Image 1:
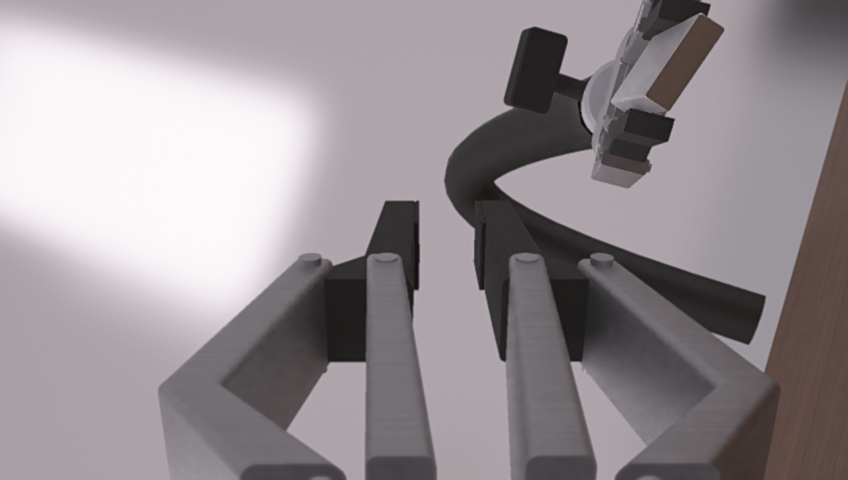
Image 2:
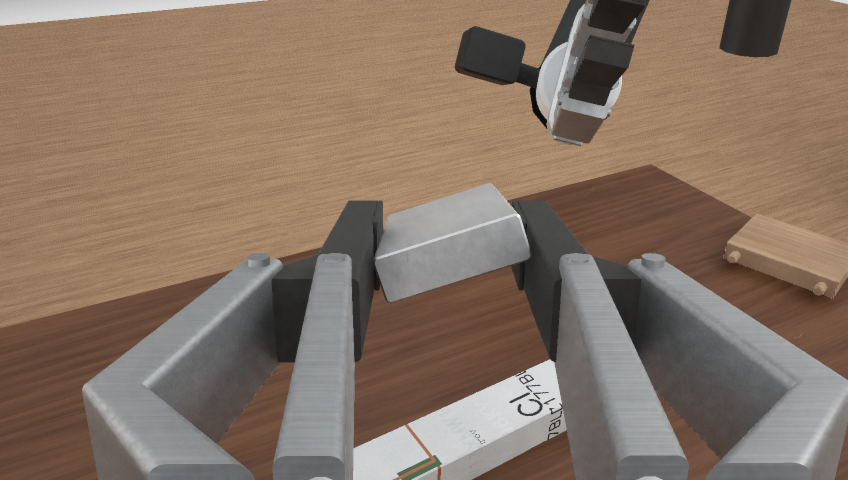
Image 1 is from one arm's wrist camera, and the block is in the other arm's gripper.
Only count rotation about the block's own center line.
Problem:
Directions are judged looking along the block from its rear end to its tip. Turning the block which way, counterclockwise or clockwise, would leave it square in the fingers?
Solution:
Clockwise
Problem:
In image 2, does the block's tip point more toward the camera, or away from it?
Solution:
Away
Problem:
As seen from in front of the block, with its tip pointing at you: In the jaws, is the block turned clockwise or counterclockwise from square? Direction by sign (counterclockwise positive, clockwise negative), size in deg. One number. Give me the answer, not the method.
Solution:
-18.0
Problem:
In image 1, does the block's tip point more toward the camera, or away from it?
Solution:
Toward
